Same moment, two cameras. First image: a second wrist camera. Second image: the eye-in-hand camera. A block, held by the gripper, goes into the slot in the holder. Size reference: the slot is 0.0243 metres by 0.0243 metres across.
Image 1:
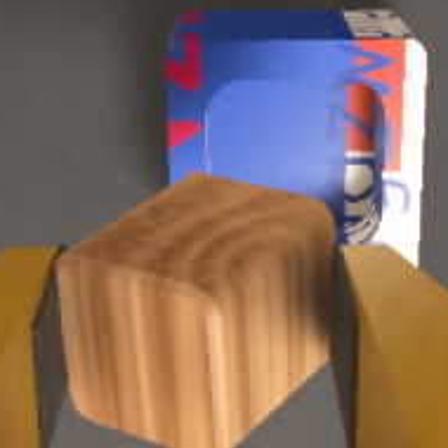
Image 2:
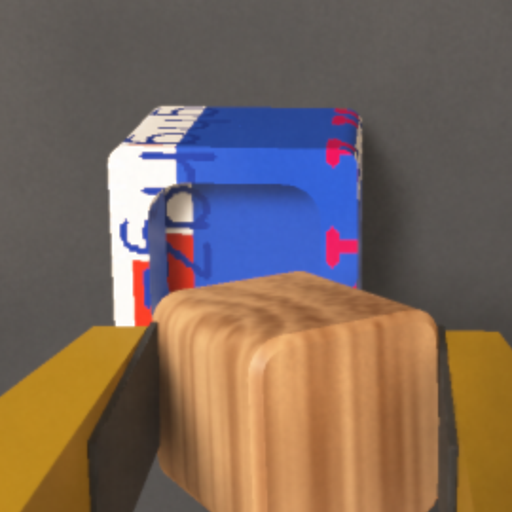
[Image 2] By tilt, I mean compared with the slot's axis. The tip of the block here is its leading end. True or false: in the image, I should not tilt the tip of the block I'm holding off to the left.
True

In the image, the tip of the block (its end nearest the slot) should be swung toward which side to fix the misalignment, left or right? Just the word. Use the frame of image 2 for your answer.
right

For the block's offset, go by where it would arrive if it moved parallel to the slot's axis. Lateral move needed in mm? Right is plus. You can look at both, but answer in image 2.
-4.8 mm

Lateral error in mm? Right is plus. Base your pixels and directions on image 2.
4.8 mm

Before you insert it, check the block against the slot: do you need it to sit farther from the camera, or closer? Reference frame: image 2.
Farther

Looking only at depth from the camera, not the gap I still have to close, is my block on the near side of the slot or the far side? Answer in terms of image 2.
It's on the near side.

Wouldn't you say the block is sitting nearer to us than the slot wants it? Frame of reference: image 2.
Yes

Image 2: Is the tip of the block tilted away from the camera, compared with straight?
Yes

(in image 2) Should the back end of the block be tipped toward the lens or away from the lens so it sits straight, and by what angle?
Away from the lens, 21°

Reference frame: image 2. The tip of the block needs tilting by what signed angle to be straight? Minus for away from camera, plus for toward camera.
+21°
